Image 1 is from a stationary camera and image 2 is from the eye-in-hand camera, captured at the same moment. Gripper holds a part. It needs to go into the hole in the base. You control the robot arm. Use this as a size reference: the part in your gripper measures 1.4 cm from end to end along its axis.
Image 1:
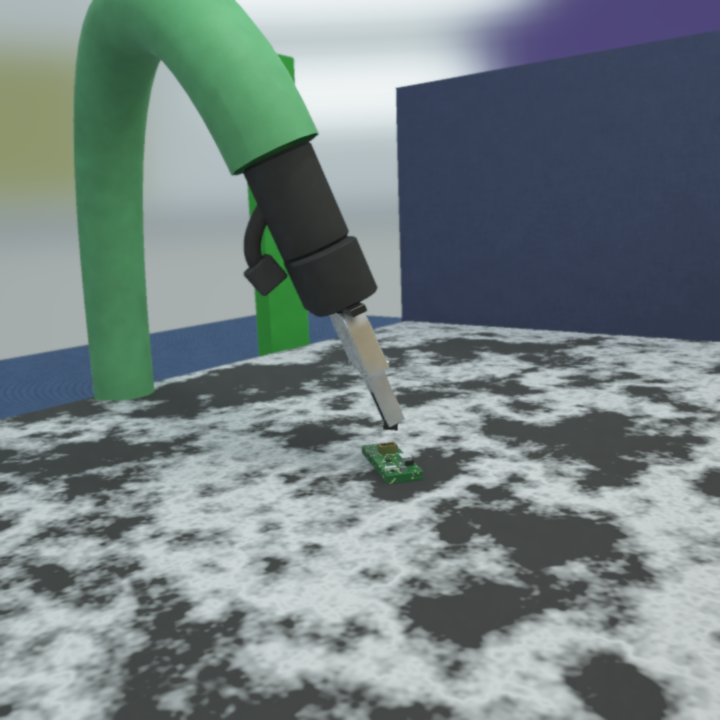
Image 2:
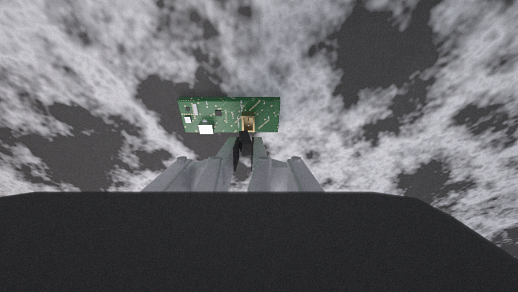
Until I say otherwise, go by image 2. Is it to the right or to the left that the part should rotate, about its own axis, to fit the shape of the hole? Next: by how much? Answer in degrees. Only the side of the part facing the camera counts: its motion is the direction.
2° left
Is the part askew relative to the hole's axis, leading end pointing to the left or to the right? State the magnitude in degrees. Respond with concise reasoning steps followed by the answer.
Leading end at [242, 135]
10 mm back along its center line: [245, 145]
If it were straight, that would be at [242, 143]
The difference has a component of 3.8 px to the right
At about 1.39 px/mm, that's 3.8 / 1.39 = 2.7 mm
Its rear end leans asin(2.7 / 10) = 16° that way, so its leading end points to the left
=> 16° left
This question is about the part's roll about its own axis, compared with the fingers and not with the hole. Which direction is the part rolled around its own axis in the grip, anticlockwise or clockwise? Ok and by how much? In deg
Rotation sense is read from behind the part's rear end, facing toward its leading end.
4° clockwise
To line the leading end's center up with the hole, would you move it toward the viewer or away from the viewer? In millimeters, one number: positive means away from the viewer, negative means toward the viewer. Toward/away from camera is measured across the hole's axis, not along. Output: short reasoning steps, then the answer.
Image 2: leading end at [242, 135], hole at [248, 124]
Image 1: leading end at [390, 430], hole at [387, 444]
Let g be the gap along the axis, d the offset away from image 2's camera, and s the offset to the right in image 2
s ≈ -3.4 mm
In image 2 it looks 8.8 mm out along the axis: 0.53 g + 0.85 d + 0.02 s = 8.8
In image 1 it looks 11.8 mm out along the axis: 0.95 g + 0.06 d + 0.31 s = 11.8
Solving: g = 13.4 mm, d = 2.1 mm
=> -2.1
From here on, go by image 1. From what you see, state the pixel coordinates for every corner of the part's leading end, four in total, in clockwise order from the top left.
[382, 429], [384, 429], [397, 430], [395, 430]
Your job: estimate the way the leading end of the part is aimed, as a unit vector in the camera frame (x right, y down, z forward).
[-0.09, 0.99, -0.11]
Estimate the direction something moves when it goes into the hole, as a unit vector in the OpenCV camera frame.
[0.04, 0.98, 0.20]
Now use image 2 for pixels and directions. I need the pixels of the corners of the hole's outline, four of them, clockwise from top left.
[243, 117], [252, 117], [252, 130], [243, 130]
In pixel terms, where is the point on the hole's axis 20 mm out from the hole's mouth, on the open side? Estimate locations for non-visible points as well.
[247, 139]
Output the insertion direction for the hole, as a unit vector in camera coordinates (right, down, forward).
[0.00, -0.61, 0.79]
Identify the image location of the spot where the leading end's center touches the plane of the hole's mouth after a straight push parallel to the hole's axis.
[243, 126]
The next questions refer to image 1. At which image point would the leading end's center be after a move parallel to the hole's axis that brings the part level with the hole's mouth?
[390, 445]
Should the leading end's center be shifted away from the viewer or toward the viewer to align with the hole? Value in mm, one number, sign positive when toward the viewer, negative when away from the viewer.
-3.0
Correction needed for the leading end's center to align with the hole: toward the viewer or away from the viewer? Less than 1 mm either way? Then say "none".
Away
